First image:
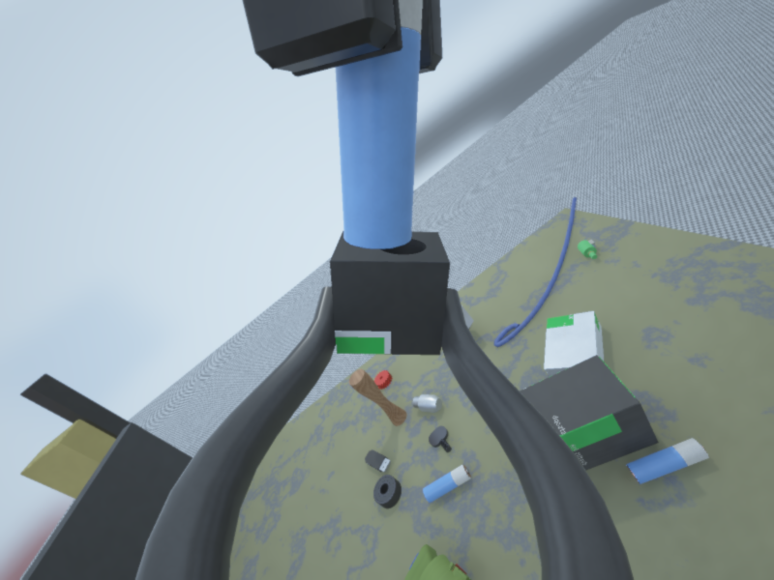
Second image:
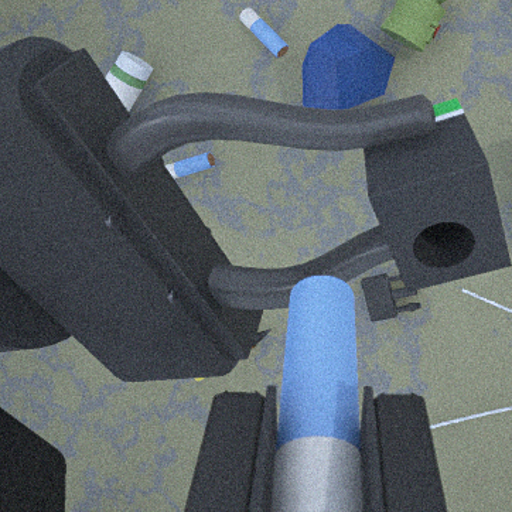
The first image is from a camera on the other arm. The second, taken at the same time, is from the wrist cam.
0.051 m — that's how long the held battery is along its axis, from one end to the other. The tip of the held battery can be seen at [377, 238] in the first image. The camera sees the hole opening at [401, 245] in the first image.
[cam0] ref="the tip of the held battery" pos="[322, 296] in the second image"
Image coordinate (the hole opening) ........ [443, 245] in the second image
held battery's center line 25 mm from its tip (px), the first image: [377, 104]
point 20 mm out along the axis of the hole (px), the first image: [404, 178]
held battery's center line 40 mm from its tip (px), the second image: [317, 492]
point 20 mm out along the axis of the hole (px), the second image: [461, 311]
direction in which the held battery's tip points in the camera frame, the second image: [-0.01, -0.56, 0.83]
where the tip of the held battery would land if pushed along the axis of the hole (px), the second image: [323, 258]
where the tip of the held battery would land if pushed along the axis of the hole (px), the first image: [377, 288]
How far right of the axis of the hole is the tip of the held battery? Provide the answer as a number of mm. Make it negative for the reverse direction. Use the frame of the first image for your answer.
-6.1
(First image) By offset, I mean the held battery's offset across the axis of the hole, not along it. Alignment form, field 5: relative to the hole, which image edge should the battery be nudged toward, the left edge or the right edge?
Right edge
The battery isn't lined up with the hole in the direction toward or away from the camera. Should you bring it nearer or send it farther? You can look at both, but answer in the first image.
Farther
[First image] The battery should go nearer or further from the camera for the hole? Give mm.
Further, 28.9 mm.
